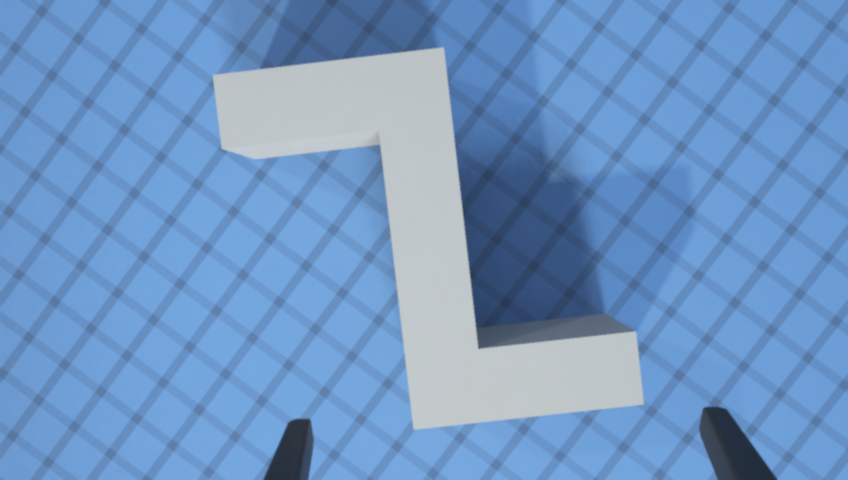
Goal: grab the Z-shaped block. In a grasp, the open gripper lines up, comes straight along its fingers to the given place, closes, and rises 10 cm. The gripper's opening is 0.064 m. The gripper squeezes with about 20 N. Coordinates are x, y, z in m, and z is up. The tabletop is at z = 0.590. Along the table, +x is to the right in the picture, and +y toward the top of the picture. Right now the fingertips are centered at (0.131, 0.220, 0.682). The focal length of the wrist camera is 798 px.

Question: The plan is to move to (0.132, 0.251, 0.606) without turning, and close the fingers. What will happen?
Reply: It's held firmly, and lifts cleanly.

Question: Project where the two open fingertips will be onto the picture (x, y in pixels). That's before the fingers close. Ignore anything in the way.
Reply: (363, 232) and (610, 224)

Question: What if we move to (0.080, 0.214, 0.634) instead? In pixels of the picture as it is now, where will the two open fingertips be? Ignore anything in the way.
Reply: (121, 394) and (402, 385)

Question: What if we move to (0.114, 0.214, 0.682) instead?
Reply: (211, 463) and (597, 453)

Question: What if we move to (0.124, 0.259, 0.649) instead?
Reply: (302, 195) and (614, 184)
